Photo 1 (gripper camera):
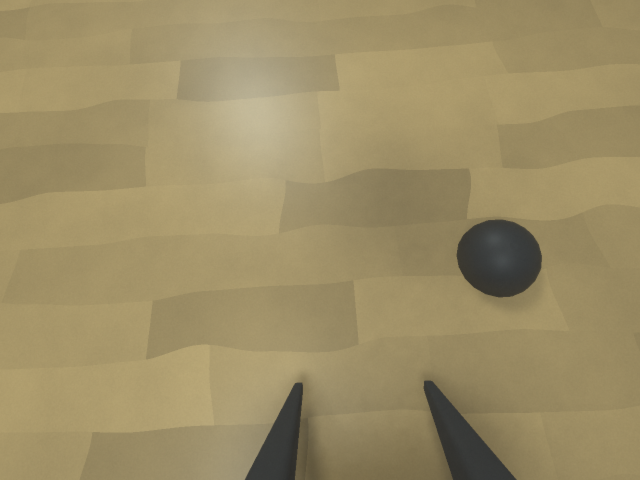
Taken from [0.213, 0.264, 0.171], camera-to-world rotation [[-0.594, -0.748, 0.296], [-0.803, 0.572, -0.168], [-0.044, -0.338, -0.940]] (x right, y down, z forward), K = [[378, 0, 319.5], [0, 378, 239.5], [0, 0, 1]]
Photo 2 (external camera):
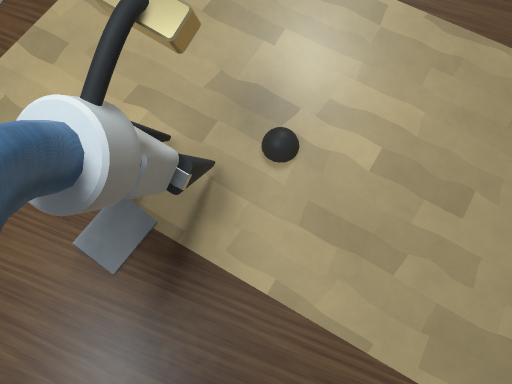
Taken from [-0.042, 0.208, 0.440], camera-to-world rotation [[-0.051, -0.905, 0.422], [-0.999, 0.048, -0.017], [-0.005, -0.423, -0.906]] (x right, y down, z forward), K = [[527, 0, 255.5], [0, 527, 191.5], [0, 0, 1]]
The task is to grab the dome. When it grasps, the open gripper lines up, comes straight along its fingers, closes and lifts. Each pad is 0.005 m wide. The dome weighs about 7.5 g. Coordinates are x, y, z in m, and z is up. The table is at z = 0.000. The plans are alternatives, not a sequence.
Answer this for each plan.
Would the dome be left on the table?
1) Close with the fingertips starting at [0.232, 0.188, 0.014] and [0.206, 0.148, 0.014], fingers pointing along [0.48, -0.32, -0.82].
Yes.
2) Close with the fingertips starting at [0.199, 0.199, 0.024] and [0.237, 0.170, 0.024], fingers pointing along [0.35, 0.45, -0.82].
Yes.
